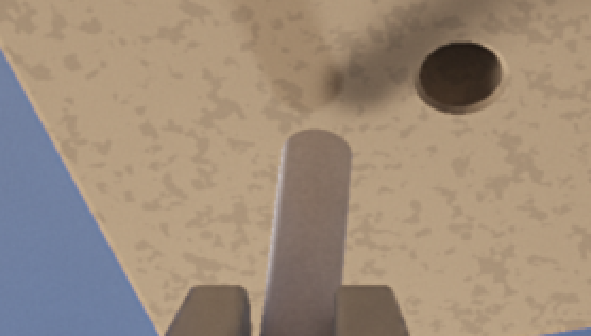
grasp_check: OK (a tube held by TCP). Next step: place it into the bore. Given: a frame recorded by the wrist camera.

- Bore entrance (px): (461, 78)
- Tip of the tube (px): (317, 154)
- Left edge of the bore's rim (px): (419, 80)
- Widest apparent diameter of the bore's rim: 84 px
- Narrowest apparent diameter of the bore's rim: 64 px
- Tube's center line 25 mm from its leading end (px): (300, 317)
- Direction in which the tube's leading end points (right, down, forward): [0.05, -0.79, 0.61]
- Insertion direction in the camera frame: [-0.01, -0.77, 0.63]
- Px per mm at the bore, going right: 8.4
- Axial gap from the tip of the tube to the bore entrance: 6.7 mm
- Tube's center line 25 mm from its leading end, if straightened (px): (315, 313)
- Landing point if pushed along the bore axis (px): (317, 117)
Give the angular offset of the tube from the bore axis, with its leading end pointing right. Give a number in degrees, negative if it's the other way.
+3.7
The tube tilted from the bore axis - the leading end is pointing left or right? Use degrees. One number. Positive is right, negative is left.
+3.7
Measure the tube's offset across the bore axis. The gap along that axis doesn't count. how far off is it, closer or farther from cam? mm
farther, 5.3 mm
